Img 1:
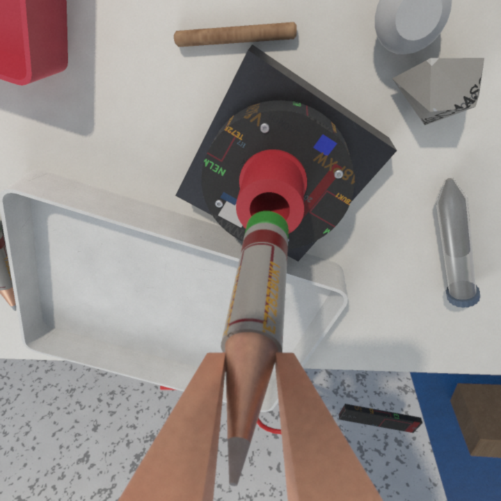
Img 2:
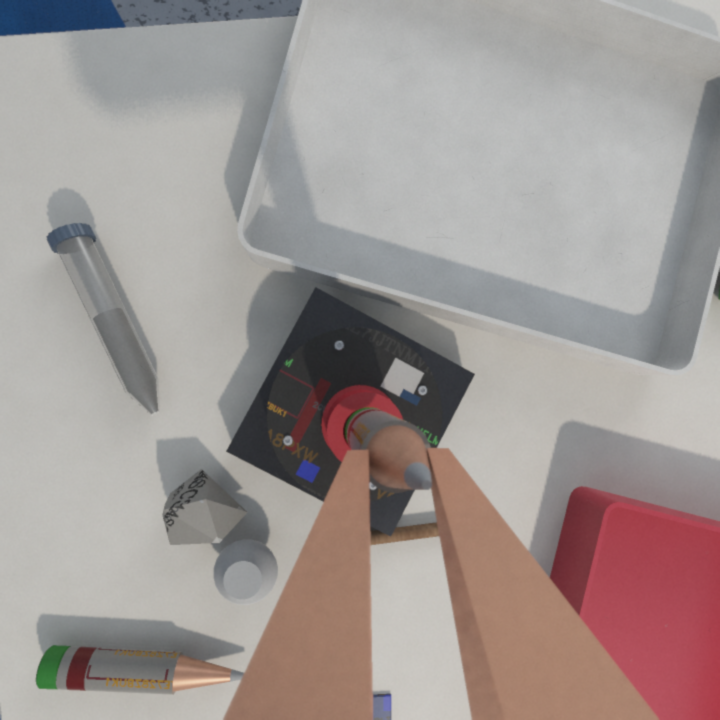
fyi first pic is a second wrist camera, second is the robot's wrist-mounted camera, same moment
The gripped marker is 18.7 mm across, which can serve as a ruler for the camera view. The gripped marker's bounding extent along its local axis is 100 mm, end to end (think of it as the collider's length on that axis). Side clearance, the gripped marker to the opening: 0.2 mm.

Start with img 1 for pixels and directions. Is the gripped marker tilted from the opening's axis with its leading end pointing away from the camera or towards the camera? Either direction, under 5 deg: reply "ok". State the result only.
ok
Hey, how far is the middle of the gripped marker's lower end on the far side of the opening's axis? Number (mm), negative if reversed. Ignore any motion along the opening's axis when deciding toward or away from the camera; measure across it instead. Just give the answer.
1
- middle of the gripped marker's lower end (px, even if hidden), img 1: (267, 227)
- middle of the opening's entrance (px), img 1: (269, 210)
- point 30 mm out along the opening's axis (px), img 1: (265, 248)
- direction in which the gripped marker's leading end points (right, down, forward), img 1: [0.11, -0.61, 0.78]
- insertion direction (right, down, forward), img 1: [0.11, -0.60, 0.79]
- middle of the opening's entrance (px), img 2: (366, 431)
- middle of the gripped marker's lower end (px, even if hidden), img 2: (369, 431)
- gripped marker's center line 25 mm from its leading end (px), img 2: (377, 438)
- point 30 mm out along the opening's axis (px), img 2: (374, 441)
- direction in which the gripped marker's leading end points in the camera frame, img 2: [-0.09, 0.04, 1.00]
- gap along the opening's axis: 13 mm
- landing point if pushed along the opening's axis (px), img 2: (366, 427)
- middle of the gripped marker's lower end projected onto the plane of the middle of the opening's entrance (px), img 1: (269, 212)
